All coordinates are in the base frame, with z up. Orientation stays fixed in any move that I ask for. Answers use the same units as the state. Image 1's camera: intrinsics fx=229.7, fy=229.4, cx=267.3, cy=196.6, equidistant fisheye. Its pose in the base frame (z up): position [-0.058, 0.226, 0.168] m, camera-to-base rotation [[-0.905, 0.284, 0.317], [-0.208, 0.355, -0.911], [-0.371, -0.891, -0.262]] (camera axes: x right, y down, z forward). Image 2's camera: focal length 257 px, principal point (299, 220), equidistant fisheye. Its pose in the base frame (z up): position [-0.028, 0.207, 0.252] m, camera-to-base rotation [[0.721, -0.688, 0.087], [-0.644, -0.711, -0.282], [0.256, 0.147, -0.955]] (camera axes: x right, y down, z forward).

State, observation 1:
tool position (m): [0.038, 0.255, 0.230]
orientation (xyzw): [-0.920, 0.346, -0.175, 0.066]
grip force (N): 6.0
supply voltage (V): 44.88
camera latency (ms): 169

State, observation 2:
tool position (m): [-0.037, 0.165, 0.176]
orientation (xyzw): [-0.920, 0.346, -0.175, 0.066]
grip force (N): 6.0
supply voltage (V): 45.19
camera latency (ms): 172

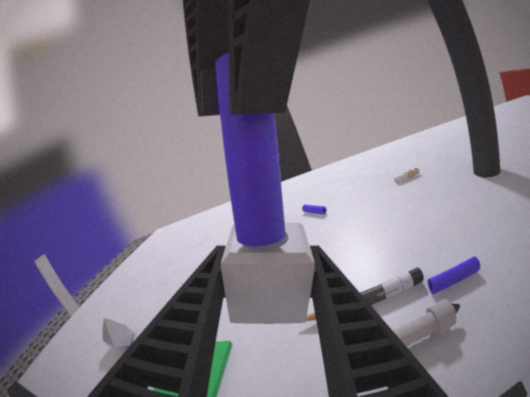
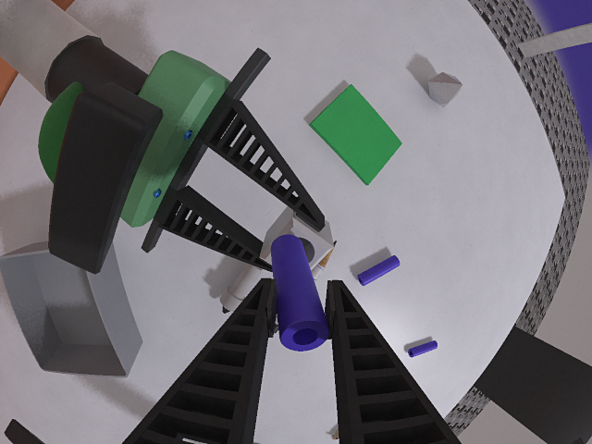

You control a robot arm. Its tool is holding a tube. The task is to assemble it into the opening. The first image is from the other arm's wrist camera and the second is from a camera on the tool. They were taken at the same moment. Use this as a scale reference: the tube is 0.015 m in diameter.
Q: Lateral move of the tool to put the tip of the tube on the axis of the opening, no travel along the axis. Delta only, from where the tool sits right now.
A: [0.001, -0.006, 0.000]
